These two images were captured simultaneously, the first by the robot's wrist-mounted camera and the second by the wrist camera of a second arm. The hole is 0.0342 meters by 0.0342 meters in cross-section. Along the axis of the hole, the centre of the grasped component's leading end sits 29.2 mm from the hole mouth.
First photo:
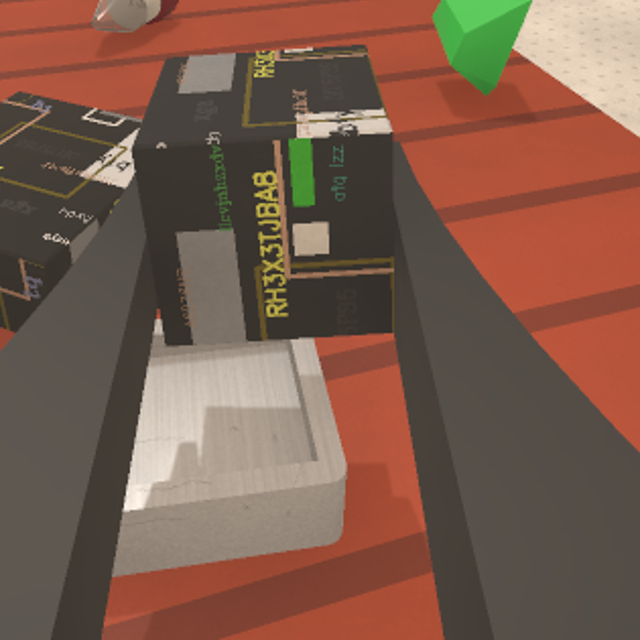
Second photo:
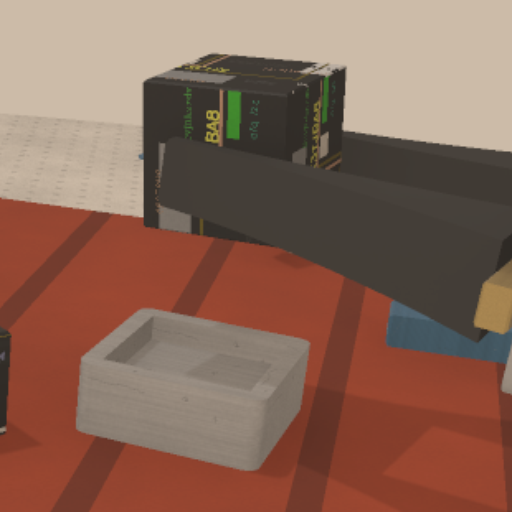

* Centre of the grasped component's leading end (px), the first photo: (279, 273)
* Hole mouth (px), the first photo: (209, 394)
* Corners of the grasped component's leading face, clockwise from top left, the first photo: (191, 227), (368, 215), (391, 333), (169, 346)
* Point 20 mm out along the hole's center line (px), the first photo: (204, 311)
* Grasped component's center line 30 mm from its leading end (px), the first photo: (265, 106)
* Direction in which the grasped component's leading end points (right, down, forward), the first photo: [0.07, 0.90, 0.44]
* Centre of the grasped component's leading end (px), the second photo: (242, 217)
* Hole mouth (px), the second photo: (199, 350)
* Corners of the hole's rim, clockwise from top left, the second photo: (102, 359), (153, 315), (289, 342), (250, 391)
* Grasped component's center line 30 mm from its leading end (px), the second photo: (246, 85)
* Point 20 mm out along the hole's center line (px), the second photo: (208, 267)
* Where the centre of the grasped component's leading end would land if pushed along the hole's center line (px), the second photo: (227, 336)
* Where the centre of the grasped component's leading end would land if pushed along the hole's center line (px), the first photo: (279, 398)

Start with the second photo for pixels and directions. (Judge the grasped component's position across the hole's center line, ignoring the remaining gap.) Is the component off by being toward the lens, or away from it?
Away from the lens, 11 mm.

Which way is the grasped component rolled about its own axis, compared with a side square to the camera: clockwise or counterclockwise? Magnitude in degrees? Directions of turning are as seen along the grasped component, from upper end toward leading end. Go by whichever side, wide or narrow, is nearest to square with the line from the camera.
Clockwise, 24.1°

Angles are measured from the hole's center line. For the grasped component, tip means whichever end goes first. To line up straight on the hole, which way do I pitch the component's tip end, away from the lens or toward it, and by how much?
Toward the lens, 2.3°

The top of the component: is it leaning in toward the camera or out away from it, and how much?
In toward the camera, 2.3 degrees

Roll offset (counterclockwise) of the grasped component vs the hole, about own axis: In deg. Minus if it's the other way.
-8.4

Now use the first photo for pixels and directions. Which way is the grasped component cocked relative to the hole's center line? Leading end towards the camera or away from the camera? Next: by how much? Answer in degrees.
Towards, 4.0°

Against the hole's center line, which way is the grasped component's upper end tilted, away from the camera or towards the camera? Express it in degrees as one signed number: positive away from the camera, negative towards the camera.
4.0
